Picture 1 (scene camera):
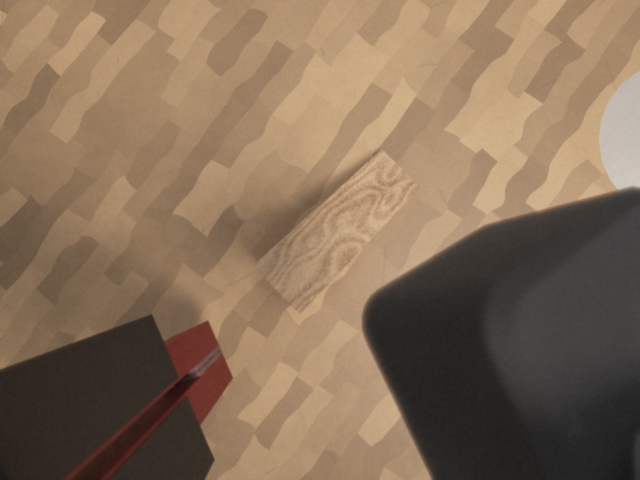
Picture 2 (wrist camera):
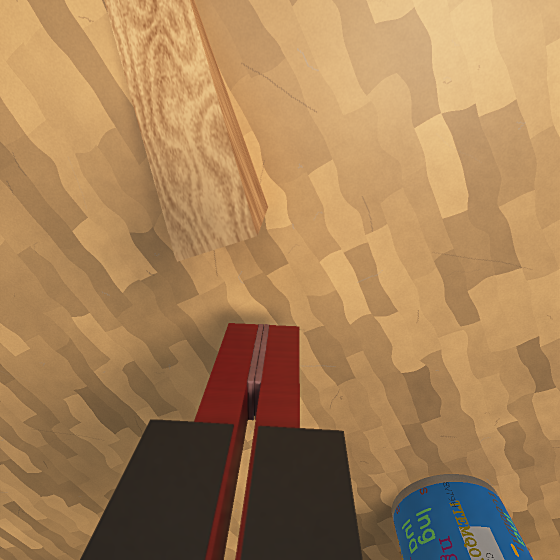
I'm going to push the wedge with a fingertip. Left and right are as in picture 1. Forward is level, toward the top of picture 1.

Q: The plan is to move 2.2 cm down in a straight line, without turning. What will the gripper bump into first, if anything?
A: Nothing
